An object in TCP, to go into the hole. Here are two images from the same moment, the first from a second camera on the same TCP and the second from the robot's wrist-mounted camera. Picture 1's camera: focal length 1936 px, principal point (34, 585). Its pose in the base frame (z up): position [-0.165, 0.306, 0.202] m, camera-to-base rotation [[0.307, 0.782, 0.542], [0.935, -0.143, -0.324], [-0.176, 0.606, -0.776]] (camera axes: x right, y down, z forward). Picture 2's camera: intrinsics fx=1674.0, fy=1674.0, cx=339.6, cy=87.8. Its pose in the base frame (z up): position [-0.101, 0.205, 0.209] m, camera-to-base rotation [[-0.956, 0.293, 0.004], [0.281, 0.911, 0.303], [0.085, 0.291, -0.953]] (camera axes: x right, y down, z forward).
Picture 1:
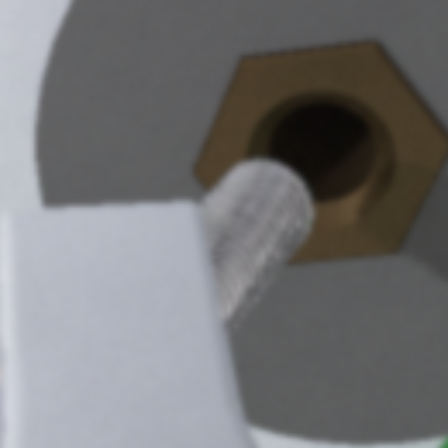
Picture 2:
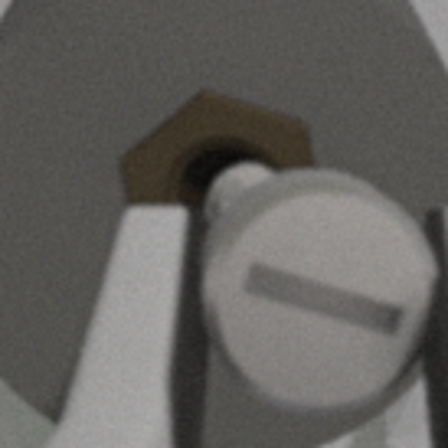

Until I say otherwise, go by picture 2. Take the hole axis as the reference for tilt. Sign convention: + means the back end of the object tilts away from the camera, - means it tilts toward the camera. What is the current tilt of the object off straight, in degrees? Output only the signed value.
-13.3
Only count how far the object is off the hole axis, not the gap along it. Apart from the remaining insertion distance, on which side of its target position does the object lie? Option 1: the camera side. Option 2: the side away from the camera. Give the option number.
1
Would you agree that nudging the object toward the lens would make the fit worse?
Yes
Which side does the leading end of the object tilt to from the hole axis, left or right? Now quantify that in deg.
5.0° left
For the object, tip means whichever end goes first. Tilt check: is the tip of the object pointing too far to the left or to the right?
left
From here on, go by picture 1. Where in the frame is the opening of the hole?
(320, 161)
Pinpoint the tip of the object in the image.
(265, 207)
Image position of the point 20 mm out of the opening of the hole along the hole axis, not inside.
(307, 253)
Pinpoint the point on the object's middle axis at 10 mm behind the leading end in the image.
(231, 246)
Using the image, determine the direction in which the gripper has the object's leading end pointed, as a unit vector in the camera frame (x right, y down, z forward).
[0.40, -0.51, 0.76]
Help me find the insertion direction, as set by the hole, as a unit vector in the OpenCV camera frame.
[0.18, -0.61, 0.78]
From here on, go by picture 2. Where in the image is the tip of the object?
(248, 207)
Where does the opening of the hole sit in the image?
(224, 194)
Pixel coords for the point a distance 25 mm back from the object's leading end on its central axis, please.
(275, 239)
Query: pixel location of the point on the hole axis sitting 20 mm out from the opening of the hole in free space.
(227, 257)
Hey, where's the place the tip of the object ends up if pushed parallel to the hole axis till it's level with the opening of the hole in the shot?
(244, 160)
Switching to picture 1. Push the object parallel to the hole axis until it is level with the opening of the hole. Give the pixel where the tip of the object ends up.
(278, 136)
